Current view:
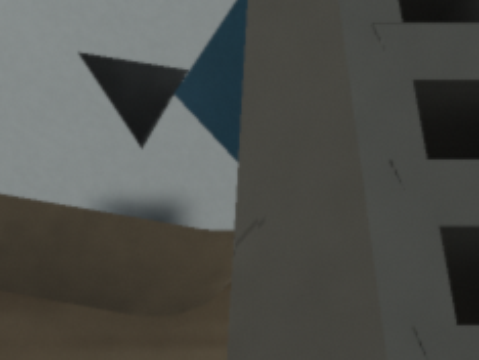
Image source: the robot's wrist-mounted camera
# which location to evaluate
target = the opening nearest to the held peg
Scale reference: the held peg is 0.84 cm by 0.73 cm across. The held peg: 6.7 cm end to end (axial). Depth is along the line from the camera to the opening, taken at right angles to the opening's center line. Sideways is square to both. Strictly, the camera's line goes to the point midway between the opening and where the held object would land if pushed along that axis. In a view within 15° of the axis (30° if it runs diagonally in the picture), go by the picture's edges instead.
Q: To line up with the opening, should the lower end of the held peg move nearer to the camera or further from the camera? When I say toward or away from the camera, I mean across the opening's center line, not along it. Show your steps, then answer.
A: Lower end at (231, 123), opening at (135, 89)
Gap along the axis ≈ 11.0 mm
Pushed straight in, it lands at (189, 179)
Its miss has a component of 42.6 px nearer to the camera
Scale that way ≈ 9.24 px/mm
Offset = 42.6 / 9.24 = 4.6 mm
=> Further
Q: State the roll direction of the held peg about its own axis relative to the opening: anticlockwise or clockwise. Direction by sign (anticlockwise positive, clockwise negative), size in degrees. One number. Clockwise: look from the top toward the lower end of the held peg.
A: 10
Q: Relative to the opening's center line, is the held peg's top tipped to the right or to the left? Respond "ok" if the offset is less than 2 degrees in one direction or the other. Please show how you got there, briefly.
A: Lower end at (231, 123)
10 mm back along its center line: (276, 64)
If it were straight, that would be at (276, 64)
The difference has a component of 0.3 px to the right
At about 14.94 px/mm, that's 0.3 / 14.94 = 0.0 mm
Its top leans asin(0.0 / 10) = 0° that way
=> ok
